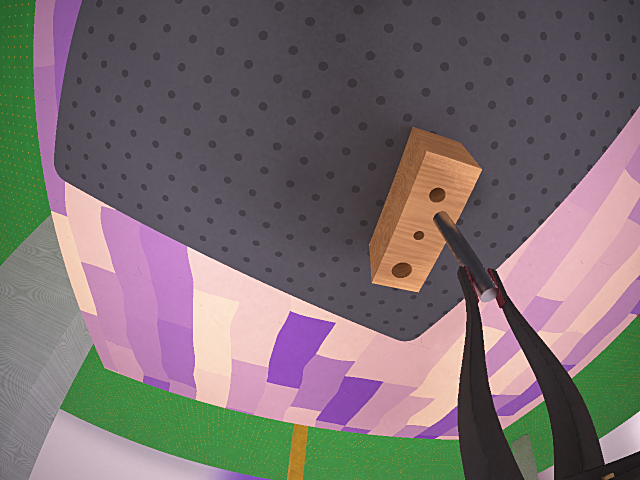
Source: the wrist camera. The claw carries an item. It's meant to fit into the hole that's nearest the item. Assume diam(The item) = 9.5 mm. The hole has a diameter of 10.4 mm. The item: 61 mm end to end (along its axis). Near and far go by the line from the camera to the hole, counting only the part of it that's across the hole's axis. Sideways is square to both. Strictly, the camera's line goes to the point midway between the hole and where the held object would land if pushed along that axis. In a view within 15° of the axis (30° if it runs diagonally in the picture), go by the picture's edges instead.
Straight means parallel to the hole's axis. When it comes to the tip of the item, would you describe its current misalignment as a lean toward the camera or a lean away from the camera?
Toward
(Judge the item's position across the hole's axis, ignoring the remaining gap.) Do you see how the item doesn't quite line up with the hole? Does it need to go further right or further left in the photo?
It needs to go further right.
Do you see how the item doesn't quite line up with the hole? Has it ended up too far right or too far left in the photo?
It's ended up too far left.
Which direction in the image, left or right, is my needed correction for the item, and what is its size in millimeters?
Right, 3.6 mm
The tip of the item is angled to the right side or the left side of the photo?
It is angled to the left side.
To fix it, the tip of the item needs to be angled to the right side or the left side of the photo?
It needs to be angled to the right side.
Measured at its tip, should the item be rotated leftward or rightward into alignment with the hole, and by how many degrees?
Rightward, 8°
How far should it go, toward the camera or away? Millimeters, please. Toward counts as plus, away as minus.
+4.8 mm
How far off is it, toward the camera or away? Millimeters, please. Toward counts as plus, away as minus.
-4.8 mm
